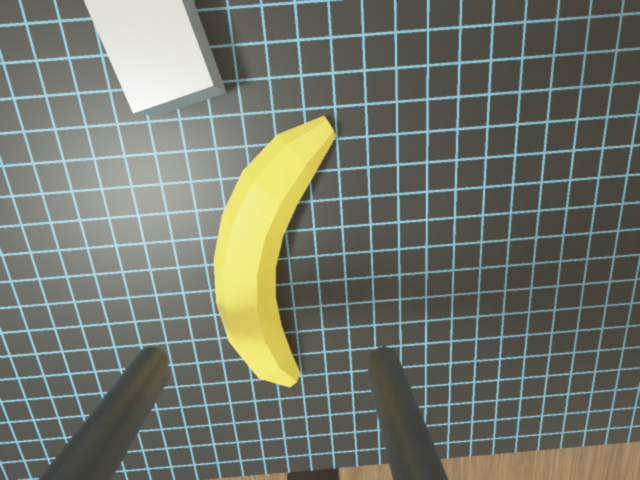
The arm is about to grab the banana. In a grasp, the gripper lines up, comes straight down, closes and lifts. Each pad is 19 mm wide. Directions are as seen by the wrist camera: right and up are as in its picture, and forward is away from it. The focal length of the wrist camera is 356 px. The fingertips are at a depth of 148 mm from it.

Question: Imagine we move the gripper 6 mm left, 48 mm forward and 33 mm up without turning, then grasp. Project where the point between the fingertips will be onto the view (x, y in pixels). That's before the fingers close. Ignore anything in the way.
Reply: (270, 274)

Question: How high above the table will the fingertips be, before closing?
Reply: 2 mm

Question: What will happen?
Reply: It's held firmly, and lifts cleanly.

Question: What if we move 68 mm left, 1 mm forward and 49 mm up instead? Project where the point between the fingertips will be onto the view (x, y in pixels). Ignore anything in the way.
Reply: (105, 246)

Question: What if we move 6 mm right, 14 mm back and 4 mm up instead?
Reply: (279, 367)

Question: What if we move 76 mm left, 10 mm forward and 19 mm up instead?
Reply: (100, 314)

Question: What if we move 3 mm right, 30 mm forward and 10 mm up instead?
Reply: (284, 323)

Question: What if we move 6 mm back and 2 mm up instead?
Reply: (268, 366)

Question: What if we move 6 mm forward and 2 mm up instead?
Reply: (271, 356)

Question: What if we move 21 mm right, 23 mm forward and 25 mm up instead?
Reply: (319, 298)
